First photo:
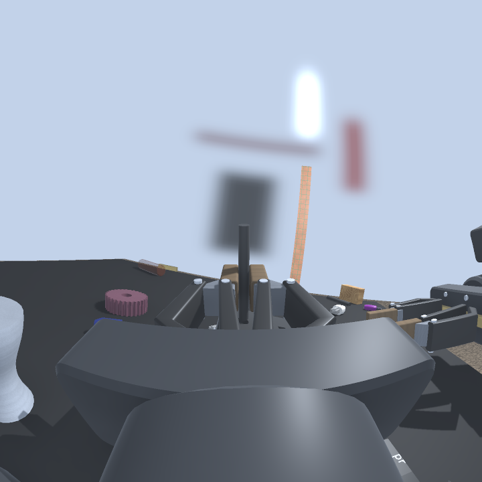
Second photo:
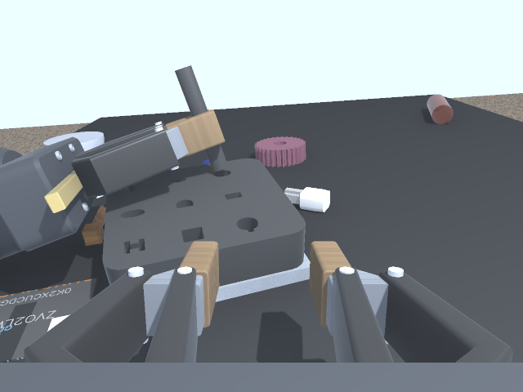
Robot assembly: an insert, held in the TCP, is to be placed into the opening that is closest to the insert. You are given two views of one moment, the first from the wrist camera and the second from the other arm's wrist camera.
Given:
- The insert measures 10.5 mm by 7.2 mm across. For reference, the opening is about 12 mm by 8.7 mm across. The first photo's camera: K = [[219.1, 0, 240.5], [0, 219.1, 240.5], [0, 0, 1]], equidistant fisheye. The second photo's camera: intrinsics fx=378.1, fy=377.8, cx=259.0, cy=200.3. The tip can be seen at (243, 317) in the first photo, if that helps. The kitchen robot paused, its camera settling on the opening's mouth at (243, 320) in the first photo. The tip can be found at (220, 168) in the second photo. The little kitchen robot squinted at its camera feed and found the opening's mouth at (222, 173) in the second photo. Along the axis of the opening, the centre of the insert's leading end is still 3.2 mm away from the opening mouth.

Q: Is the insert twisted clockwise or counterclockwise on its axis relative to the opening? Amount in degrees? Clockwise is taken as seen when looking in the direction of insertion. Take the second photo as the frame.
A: 0.0 degrees

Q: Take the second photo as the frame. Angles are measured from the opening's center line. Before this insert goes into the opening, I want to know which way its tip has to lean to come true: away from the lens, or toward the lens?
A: Away from the lens

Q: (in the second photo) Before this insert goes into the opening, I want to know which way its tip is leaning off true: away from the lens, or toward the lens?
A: Toward the lens

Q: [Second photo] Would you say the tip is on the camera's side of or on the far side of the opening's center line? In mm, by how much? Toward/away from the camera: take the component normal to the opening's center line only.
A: 0.3 mm to the far side

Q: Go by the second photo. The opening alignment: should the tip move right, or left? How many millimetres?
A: 0.7 mm right

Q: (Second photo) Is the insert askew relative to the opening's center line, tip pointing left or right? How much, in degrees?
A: 15.3 degrees right

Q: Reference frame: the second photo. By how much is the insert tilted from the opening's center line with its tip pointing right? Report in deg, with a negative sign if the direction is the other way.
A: 15.3
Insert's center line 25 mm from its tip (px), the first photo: (243, 285)
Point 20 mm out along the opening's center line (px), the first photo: (250, 295)
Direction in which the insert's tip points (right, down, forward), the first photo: [0.00, 0.98, 0.21]
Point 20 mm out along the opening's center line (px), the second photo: (219, 145)
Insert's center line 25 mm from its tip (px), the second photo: (207, 132)
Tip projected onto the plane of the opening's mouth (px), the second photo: (221, 173)
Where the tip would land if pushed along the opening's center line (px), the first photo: (242, 321)

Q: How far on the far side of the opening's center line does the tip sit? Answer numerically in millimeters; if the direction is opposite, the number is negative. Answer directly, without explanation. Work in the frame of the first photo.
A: -0.7

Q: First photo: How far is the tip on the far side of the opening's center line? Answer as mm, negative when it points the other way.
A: -0.7

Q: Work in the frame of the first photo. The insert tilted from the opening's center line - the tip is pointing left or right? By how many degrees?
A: 13.3 degrees right
